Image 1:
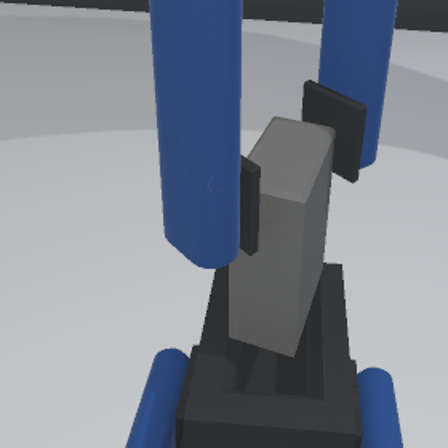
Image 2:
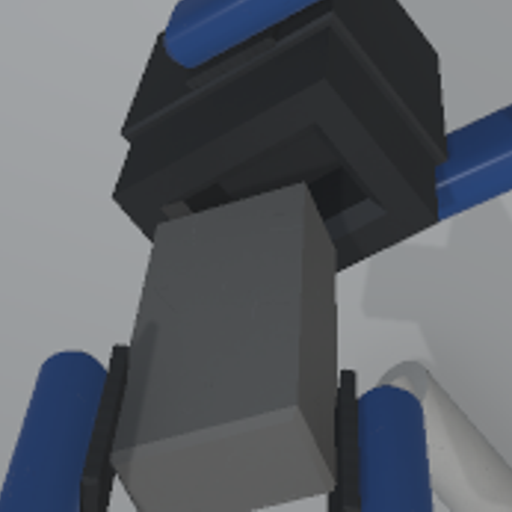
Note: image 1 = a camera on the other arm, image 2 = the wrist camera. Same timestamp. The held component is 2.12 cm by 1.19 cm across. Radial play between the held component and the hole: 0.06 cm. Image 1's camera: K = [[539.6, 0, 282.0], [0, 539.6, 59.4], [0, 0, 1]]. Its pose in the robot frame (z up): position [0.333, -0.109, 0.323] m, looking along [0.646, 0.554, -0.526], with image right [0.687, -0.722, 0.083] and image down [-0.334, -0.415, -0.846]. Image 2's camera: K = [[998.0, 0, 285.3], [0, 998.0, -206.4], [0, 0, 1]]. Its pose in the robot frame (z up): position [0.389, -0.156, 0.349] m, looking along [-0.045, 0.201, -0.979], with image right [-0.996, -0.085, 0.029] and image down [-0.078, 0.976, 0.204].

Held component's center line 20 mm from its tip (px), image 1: (283, 220)
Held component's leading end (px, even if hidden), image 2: (247, 233)
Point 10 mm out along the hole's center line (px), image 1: (279, 287)
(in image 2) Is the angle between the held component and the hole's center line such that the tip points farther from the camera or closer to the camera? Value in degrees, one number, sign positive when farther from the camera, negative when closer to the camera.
1.0
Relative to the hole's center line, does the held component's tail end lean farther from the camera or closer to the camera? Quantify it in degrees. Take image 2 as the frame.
1.0° closer
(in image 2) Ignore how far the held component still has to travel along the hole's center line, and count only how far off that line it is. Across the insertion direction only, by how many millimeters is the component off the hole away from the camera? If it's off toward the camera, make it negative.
+2.4 mm
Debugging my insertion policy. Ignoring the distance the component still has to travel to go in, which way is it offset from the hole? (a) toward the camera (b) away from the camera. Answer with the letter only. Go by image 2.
b
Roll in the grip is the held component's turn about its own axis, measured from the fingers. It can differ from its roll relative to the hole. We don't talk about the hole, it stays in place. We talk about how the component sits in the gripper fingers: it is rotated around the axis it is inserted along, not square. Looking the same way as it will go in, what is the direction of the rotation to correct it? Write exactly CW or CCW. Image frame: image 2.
CW
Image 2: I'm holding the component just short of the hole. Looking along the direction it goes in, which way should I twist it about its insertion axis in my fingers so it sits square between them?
Clockwise
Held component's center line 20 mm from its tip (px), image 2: (233, 358)
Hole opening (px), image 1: (275, 328)
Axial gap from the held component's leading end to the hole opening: 2.5 mm
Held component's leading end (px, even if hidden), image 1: (279, 302)
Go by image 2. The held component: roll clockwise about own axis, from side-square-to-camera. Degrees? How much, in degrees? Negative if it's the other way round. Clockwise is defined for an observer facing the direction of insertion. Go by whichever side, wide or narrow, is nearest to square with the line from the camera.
-26.7
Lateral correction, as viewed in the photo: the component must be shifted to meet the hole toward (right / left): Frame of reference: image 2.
Right
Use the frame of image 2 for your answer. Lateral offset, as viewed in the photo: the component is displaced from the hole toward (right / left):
Left
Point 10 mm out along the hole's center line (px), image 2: (264, 265)
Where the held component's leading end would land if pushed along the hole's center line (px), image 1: (278, 312)
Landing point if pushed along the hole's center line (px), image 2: (249, 220)
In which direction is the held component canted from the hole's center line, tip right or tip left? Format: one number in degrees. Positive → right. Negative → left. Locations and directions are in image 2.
-2.7
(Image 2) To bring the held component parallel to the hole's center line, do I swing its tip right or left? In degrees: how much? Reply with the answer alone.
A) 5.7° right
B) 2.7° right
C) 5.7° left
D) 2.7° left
B
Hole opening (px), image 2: (273, 209)
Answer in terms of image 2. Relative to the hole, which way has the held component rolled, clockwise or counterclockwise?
Clockwise
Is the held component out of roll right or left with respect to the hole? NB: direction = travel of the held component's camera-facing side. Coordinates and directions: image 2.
Right
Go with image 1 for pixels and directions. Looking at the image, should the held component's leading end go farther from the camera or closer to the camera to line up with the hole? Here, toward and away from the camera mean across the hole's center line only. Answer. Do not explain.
Closer
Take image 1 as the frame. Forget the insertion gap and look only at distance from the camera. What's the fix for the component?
Move it toward the camera.
